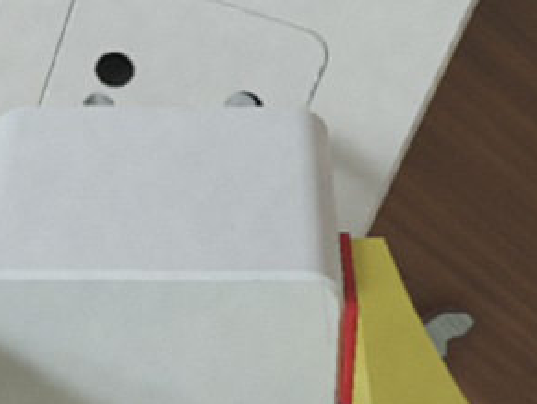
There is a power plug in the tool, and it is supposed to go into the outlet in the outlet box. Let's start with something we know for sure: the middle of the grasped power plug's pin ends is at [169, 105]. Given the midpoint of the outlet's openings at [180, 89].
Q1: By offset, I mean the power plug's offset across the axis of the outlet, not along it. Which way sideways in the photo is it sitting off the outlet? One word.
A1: left
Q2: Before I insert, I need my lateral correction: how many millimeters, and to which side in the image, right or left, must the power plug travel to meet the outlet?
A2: 1.4 mm, right
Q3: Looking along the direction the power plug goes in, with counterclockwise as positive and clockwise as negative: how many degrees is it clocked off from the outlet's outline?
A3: 20°
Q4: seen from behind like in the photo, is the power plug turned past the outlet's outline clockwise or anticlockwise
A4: anticlockwise
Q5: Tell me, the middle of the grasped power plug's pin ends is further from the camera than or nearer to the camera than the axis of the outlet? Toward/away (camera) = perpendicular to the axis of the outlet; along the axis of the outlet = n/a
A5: Nearer
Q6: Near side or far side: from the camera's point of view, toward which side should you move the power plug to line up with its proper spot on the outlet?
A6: Far side
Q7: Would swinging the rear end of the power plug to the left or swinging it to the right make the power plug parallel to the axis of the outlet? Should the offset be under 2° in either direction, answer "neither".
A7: neither
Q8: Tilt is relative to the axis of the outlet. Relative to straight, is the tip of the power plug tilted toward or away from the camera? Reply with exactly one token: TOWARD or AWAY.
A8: TOWARD
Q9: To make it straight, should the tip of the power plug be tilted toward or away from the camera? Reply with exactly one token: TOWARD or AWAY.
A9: AWAY
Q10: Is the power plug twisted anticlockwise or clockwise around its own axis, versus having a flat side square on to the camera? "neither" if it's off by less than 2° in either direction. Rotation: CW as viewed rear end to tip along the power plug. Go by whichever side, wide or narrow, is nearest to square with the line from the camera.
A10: Anticlockwise
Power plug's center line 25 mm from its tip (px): [160, 212]
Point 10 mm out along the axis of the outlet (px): [178, 124]
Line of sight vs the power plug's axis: 32°
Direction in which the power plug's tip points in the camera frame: [0.01, -0.55, 0.83]
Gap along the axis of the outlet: 0.0059 m
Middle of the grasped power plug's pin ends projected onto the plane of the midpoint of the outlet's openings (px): [170, 85]
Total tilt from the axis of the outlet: 4°
